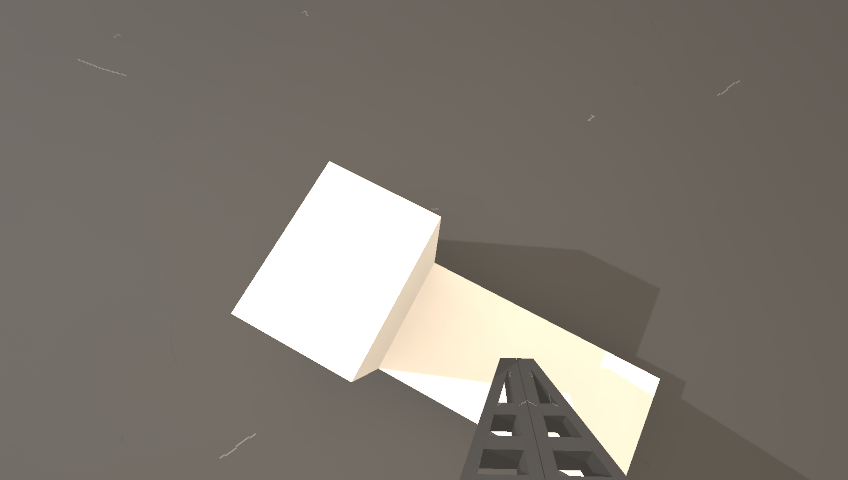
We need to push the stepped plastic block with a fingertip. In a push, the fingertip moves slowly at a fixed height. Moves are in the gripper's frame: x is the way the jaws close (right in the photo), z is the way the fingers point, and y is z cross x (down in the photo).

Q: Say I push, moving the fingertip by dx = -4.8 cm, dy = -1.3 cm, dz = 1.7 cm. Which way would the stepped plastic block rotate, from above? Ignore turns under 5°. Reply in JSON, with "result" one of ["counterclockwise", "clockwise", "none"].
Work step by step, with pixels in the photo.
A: The push goes from [515, 364] to [354, 286].
In the photo, it goes mostly left.
The center of mass is at [418, 317].
The push's line passes through the center of mass.
Pushing left, through the center of mass, slides it with almost no turn.
Answer: {"result": "none"}

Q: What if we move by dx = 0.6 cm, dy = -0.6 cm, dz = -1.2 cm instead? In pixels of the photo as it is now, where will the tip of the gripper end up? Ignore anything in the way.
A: [550, 391]

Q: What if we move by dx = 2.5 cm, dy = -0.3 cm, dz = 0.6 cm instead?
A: [597, 340]
